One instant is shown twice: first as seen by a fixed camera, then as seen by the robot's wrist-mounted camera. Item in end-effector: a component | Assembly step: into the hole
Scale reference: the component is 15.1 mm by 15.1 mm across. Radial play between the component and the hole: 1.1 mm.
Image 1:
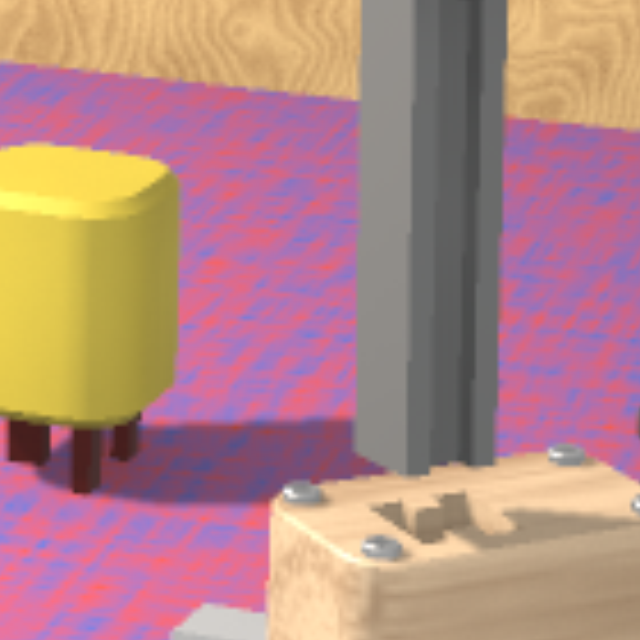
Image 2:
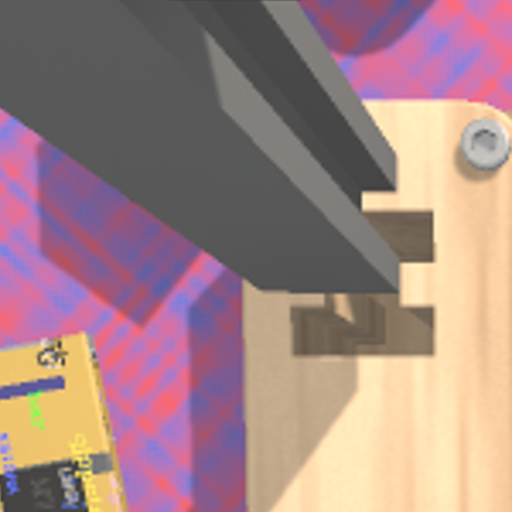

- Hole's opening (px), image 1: (445, 517)
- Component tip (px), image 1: (425, 458)
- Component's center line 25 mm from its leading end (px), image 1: (428, 292)
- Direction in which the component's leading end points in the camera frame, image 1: [-0.02, 0.93, 0.36]
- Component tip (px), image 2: (330, 224)
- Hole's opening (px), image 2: (362, 283)
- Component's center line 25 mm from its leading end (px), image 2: (263, 155)
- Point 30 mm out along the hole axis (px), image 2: (272, 216)
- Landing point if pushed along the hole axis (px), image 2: (356, 246)
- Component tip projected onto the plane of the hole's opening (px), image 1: (421, 522)
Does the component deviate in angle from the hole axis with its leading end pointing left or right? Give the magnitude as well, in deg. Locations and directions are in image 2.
4° left
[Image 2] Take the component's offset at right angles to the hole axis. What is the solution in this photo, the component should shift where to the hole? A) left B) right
B
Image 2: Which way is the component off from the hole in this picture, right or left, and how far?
Left, 0.6 mm
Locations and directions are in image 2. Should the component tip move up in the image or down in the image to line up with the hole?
Down
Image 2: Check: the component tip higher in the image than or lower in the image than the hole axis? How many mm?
4.4 mm higher
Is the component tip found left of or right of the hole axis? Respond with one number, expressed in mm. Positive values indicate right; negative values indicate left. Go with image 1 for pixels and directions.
-3.4
